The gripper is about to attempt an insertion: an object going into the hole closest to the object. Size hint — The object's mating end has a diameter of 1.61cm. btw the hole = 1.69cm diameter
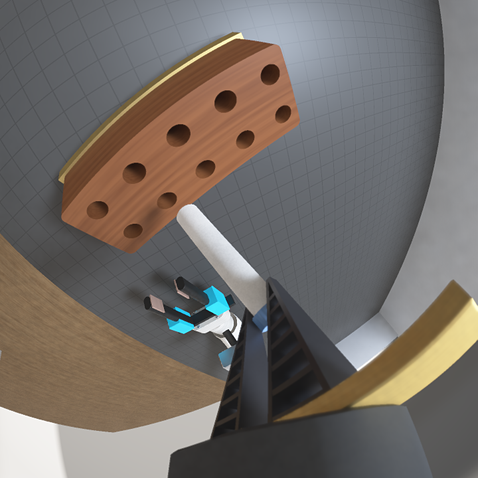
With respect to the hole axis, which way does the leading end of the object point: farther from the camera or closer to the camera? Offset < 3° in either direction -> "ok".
ok
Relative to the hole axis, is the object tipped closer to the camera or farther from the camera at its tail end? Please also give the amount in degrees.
1° closer
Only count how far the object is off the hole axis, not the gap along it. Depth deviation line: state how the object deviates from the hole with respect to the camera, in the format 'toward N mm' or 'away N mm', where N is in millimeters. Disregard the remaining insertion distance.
toward 9.0 mm
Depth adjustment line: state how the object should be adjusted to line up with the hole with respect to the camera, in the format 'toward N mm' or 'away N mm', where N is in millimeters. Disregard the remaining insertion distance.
away 9.0 mm
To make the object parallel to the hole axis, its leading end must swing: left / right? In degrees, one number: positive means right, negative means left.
8
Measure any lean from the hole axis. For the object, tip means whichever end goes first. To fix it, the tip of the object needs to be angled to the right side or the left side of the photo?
It needs to be angled to the right side.
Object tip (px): [186, 213]
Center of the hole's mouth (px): [167, 200]
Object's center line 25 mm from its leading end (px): [205, 236]
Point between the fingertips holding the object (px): [260, 293]
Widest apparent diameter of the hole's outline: 21 px
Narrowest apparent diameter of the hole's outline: 15 px
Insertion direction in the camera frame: [-0.50, -0.71, 0.50]
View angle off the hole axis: 42°
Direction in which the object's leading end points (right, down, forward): [-0.61, -0.63, 0.49]
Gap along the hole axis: 30.4 mm
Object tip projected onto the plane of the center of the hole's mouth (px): [172, 188]
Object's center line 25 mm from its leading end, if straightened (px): [201, 239]
